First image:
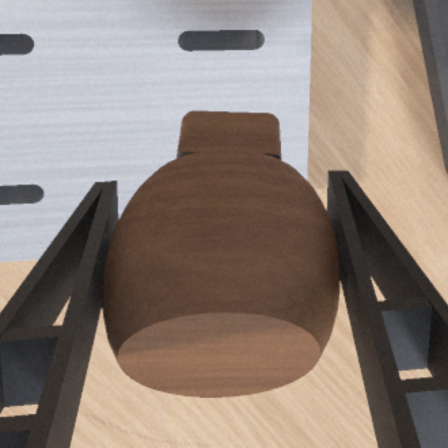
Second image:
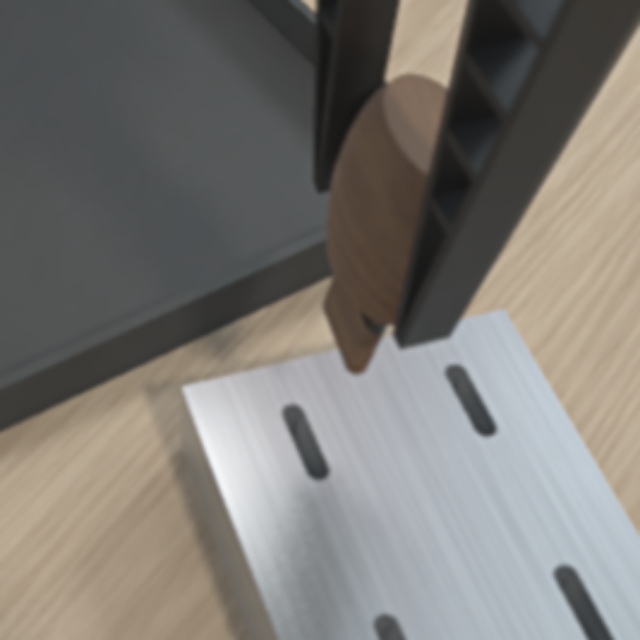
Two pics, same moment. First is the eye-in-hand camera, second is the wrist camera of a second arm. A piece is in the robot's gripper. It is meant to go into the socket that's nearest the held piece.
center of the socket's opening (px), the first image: [221, 40]
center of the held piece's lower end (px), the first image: [231, 119]
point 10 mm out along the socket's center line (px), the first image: [221, 59]
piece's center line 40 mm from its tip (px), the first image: [221, 330]
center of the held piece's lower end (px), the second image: [343, 337]
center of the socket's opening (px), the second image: [305, 441]
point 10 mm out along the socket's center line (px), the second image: [310, 408]
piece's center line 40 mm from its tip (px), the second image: [428, 147]
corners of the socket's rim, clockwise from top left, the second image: [277, 407], [300, 402], [333, 476], [310, 482]
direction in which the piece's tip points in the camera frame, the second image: [-0.15, 0.57, 0.81]
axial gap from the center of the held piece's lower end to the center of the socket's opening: 25 mm
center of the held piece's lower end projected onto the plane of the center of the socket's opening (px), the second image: [326, 428]
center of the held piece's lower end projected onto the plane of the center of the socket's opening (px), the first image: [230, 61]
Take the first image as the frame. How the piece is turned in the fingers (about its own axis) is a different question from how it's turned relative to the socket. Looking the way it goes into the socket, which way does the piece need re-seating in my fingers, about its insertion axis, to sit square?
Counterclockwise
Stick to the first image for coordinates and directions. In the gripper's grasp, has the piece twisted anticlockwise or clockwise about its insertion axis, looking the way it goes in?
Clockwise
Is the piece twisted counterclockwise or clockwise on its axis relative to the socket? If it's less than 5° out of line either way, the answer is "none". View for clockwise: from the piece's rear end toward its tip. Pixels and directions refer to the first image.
none
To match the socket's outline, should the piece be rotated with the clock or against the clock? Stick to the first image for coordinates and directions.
against
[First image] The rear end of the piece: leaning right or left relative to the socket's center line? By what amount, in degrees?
left, 2.0°
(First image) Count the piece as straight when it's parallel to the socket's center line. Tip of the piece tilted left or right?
Right
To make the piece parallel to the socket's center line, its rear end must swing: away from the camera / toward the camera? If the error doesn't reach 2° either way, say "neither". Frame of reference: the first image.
toward
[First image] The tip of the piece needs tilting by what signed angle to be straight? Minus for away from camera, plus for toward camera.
-9.4°
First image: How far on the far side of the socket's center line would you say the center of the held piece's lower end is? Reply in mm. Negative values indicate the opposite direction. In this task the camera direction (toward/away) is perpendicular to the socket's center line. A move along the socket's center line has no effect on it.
4
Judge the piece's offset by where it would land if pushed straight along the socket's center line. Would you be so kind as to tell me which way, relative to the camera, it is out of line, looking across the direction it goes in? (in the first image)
Away from the camera
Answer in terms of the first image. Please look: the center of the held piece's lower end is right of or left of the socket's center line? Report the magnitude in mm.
right, 2 mm
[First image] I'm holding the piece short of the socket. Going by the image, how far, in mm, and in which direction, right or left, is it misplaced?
2 mm, right
